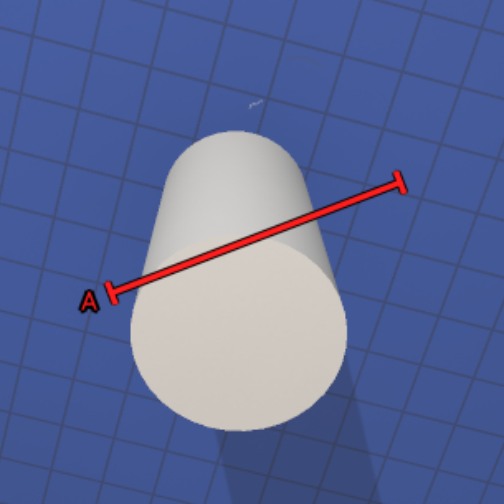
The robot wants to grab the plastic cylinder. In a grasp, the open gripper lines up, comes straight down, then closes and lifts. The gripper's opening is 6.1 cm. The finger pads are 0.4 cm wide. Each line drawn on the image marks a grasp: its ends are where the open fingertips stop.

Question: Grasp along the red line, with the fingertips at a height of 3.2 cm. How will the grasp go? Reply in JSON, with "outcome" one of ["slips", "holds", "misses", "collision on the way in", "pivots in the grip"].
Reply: {"outcome": "holds"}
